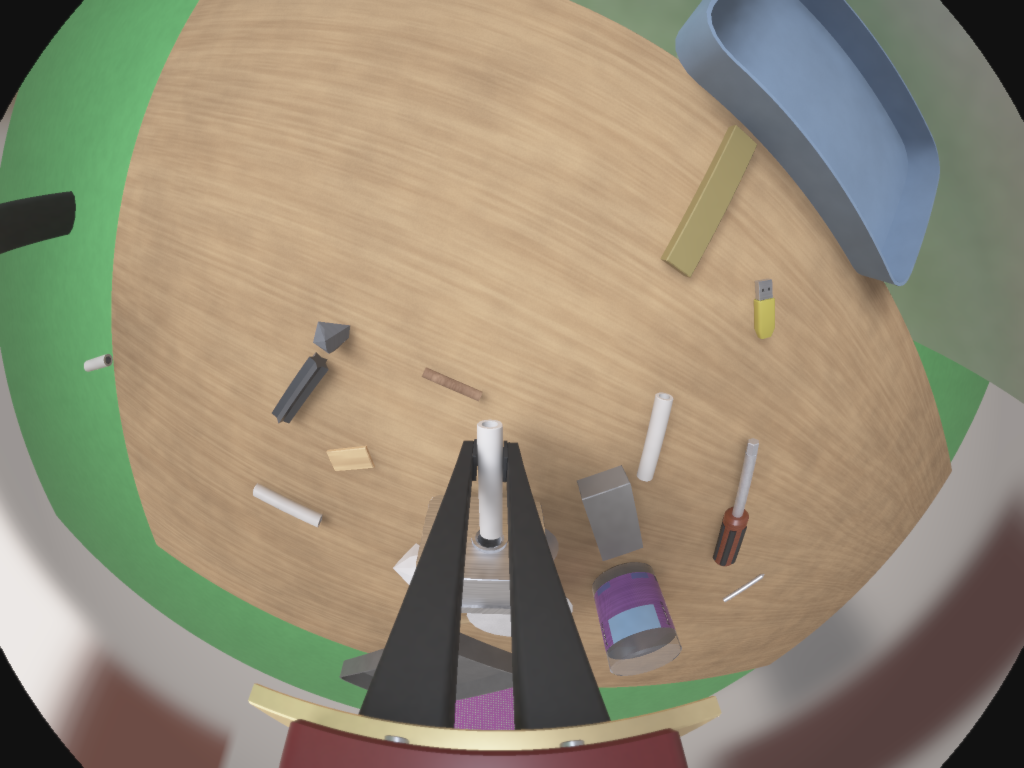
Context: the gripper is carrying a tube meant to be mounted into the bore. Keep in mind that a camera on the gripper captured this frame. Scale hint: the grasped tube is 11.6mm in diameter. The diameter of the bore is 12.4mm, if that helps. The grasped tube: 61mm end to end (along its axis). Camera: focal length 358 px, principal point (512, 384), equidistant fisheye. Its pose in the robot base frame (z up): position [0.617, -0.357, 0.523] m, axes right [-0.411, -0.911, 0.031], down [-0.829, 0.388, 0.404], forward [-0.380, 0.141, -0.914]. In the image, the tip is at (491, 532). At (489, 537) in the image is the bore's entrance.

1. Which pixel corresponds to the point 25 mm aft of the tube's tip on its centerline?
(490, 492)
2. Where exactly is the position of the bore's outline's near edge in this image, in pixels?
(489, 546)
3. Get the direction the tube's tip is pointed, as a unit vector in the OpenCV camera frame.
[-0.02, 0.96, 0.26]
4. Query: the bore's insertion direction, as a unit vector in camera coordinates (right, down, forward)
[-0.06, 0.91, 0.40]
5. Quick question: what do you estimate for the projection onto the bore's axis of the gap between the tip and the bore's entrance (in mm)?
3 mm
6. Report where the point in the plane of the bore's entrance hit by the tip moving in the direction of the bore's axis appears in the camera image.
(491, 536)
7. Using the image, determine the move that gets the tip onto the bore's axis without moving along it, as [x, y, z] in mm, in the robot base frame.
[0.4, 0.7, 0.5]
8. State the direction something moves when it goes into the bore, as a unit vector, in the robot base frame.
[-0.88, 0.47, 0.00]
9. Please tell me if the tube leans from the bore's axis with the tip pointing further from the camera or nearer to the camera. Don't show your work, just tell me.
Nearer
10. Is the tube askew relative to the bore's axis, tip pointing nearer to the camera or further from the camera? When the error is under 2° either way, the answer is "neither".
Nearer
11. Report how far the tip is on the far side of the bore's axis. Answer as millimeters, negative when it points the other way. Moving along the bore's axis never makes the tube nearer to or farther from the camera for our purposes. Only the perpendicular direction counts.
0
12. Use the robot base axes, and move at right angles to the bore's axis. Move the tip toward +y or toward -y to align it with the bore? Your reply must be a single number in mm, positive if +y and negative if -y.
1
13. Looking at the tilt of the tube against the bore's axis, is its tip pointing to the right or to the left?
Right
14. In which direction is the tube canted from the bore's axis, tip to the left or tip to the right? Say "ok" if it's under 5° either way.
ok
